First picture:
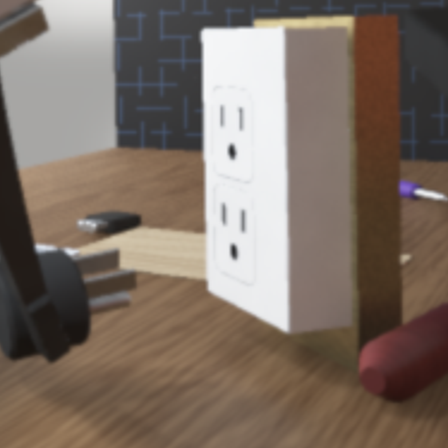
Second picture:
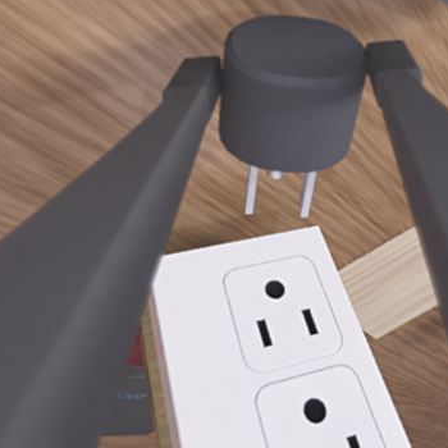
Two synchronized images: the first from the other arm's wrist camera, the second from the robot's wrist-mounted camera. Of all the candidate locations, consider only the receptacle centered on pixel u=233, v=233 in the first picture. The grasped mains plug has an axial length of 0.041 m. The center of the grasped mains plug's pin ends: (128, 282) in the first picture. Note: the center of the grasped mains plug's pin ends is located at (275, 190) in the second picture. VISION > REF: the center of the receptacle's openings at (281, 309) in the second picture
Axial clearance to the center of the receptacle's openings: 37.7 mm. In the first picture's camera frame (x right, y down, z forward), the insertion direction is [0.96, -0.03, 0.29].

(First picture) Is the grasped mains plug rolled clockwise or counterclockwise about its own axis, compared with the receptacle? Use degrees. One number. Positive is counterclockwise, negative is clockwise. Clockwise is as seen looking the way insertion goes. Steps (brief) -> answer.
Across its leading end, its midline runs from (127, 258) to (128, 305)
Matched to the receptacle, that would run from (124, 256) to (131, 308)
So it's rolled about 17° clockwise
Answer: -17
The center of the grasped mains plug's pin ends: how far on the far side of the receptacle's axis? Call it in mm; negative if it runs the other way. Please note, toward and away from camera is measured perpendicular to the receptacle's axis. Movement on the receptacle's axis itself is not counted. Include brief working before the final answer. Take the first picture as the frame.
The first picture: leading end at (128, 282), receptacle at (233, 233)
The second picture: leading end at (275, 190), receptacle at (281, 309)
Let g be the gap along the axis, d the offset away from the first picture's camera, and s the offset downward in the first picture
s ≈ 11.7 mm
In the first picture it looks 33.1 mm out along the axis: 0.89 g + 0.46 d - 0.01 s = 33.1
In the second picture it looks -9.1 mm across the axis (right is positive): 0.68 d - 0.73 s = -9.1
Solving: g = 37.7 mm, d = -0.8 mm
Answer: -0.8
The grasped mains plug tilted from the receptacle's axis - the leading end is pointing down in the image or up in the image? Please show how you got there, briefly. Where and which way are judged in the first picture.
Leading end at (128, 282)
30 mm back along its center line: (33, 303)
If it were straight, that would be at (33, 292)
The difference has a component of 11.9 px down in the image
At about 3.47 px/mm, that's 11.9 / 3.47 = 3.4 mm
Its back end leans asin(3.4 / 30) = 7° that way, so its leading end points up in the image
Answer: Up
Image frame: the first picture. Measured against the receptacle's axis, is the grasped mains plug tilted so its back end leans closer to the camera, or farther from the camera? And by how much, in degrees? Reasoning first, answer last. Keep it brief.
If it were straight, the grasped mains plug would be seen about 69° from end-on
It's seen about 71° from end-on
Its back end leans 71 - 69 = 2° farther from the camera, so its leading end points closer to the camera
Answer: 2° farther
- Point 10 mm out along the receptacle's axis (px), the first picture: (205, 236)
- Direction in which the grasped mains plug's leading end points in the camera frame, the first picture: [0.95, -0.15, 0.27]
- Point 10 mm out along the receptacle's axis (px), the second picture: (287, 289)
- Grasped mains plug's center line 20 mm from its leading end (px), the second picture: (285, 125)
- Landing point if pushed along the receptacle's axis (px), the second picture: (257, 275)
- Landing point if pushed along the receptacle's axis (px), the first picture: (239, 270)
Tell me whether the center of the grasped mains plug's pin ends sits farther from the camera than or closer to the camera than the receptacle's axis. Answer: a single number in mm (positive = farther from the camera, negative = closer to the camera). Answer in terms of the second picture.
7.9
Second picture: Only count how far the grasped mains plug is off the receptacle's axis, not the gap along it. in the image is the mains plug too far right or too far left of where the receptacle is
too far left
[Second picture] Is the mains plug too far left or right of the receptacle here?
left
